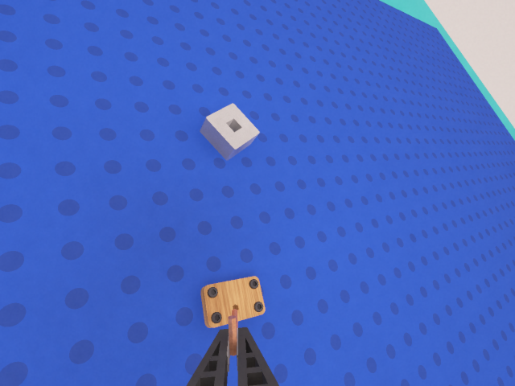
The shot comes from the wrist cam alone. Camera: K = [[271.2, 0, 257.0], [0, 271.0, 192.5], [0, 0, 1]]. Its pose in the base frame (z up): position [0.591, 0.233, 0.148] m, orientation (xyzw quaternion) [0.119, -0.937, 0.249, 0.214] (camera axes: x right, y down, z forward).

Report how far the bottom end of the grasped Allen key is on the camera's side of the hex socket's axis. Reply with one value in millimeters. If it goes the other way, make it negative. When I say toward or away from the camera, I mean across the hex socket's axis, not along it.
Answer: 5.9
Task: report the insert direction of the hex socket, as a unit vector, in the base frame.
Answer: [0.00, 0.00, -1.00]
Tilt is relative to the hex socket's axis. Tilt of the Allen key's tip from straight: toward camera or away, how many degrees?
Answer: Away, 28°
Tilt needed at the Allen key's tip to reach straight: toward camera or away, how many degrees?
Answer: Toward, 28°
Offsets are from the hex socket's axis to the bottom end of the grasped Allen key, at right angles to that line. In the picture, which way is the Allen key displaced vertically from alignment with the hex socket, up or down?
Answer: Down
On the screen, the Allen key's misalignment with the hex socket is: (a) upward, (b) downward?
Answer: (b) downward
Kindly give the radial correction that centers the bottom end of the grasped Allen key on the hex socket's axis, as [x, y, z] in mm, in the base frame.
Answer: [-4.8, -4.0, 0.0]
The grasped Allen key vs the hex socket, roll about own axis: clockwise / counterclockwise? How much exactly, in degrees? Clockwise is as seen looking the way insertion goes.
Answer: Can't tell exactly from this view: probably between 25° clockwise and 17° counterclockwise. I'd look again from closer, or from another side.
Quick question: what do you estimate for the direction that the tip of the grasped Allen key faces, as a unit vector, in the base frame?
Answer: [-0.29, -0.49, -0.82]
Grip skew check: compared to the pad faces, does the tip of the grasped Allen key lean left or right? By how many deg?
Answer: 0°
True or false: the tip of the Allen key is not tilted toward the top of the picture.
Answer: False
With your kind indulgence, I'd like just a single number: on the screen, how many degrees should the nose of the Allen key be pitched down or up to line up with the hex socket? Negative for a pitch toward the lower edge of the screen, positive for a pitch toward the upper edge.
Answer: -22°
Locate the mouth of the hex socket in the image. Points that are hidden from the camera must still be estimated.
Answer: [235, 307]
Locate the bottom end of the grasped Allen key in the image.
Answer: [234, 311]
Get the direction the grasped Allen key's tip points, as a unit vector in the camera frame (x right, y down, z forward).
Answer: [-0.07, 0.02, 1.00]
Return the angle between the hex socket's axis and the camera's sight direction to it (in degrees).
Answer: 24°
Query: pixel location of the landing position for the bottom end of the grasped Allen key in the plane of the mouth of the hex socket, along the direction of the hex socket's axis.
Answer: [228, 312]
